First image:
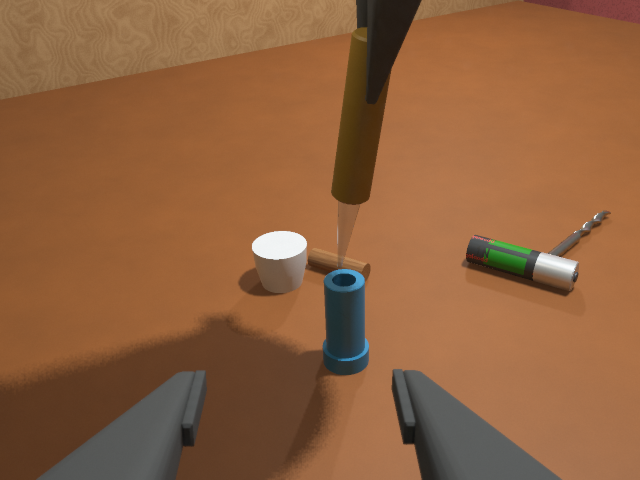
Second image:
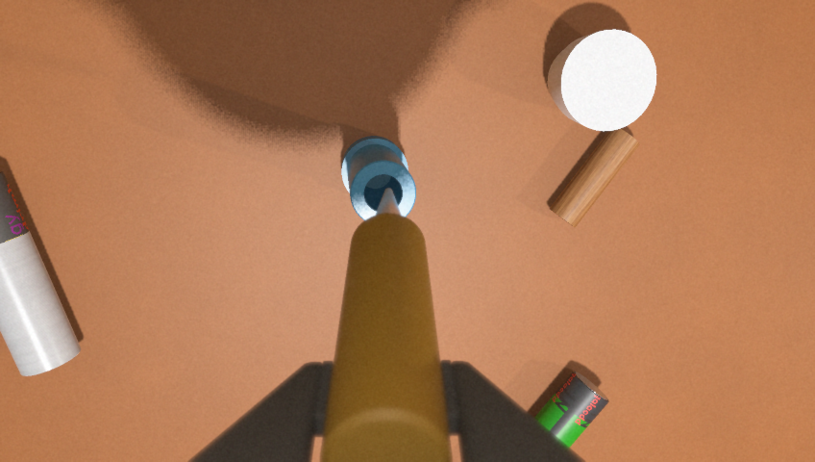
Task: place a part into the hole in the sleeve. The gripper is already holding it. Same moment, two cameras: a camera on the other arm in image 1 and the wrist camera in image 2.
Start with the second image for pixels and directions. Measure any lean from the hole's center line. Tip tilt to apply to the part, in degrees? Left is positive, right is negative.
+5°
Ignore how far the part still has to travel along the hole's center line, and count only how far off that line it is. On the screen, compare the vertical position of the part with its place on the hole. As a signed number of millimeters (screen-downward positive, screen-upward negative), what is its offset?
-2.0 mm
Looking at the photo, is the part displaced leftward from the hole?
No
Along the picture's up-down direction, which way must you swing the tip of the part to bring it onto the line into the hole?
Downward
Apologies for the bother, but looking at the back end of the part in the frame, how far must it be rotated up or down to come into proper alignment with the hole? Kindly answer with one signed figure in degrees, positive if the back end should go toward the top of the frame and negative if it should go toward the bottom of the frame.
+8°
